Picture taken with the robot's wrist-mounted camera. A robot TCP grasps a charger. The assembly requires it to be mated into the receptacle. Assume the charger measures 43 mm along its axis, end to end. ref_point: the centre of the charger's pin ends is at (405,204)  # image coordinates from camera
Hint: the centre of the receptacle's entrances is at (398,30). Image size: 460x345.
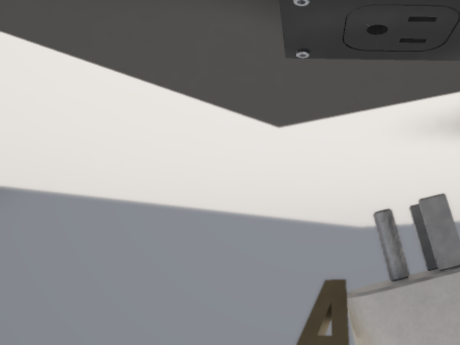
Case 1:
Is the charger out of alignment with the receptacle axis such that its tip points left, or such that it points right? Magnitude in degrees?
13° left

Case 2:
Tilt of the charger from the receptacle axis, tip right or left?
left

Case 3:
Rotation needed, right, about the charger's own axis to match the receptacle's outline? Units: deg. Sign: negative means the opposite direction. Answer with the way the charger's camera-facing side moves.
2

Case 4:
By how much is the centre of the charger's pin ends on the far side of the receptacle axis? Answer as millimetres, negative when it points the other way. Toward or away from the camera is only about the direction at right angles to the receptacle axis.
-0.1

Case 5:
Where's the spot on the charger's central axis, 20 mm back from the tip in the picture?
(430,291)

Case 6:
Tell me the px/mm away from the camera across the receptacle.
1.7

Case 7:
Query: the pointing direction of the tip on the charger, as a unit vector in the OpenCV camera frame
[-0.23, -0.92, 0.31]

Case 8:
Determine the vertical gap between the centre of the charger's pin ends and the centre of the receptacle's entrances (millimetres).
46.7

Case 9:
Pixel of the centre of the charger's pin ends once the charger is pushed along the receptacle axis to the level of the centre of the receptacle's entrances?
(396,30)

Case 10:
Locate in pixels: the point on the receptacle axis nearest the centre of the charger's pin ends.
(407,204)

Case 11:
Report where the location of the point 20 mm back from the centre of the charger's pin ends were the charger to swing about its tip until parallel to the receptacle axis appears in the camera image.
(409,293)
